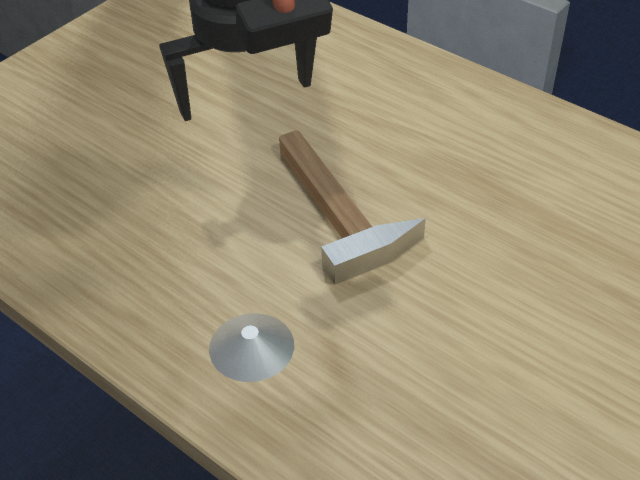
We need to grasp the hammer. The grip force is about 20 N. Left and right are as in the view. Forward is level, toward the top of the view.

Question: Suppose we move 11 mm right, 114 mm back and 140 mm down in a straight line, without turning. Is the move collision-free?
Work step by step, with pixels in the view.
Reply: Path of the gripper's tip: (246, 99) to (264, 312)
Height above the table: 160 mm to 20 mm
Nothing is in the way.
Answer: Yes.
